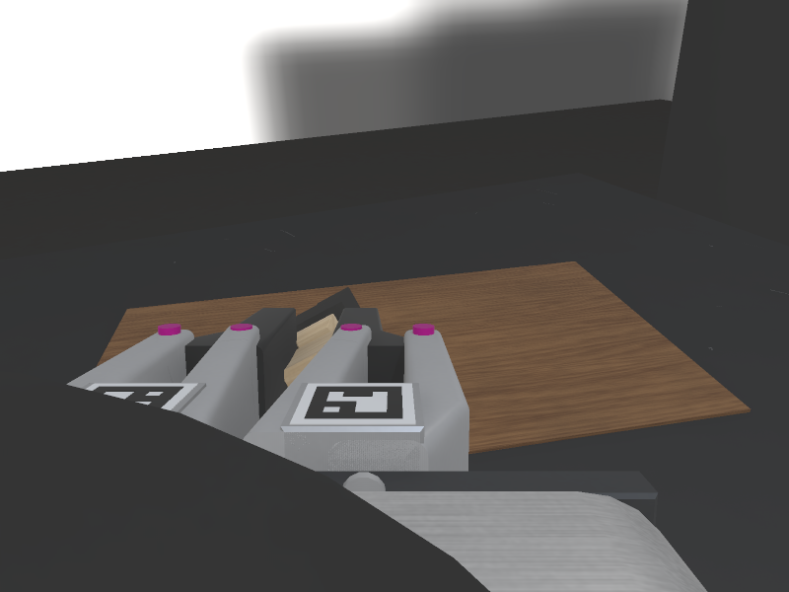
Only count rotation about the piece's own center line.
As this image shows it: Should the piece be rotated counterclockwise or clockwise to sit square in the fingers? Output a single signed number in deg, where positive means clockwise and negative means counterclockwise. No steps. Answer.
28
